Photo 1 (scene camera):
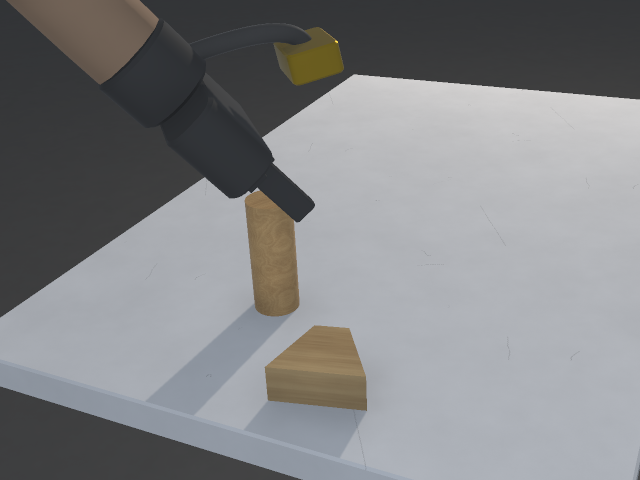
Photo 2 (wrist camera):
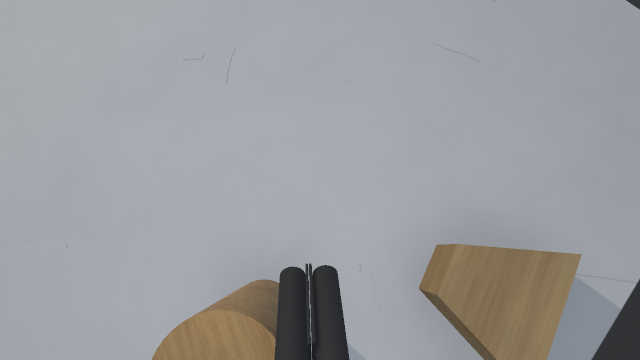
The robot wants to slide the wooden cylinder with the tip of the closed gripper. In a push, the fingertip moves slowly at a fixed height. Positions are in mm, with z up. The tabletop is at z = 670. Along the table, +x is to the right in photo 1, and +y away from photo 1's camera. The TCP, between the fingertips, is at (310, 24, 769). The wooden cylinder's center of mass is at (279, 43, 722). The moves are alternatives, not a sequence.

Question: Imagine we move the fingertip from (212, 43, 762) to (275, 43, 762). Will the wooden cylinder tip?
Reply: Yes.

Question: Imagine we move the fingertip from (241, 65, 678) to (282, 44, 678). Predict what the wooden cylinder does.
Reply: It slides along, and stays upright.

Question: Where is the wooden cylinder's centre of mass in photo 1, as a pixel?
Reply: (273, 253)

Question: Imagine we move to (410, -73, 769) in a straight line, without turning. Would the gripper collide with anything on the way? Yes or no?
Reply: No

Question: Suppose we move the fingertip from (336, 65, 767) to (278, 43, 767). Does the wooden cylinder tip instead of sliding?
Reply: Yes.

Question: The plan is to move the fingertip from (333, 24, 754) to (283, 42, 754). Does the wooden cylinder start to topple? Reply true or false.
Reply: true

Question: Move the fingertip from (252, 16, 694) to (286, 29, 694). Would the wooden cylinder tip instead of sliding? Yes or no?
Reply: No
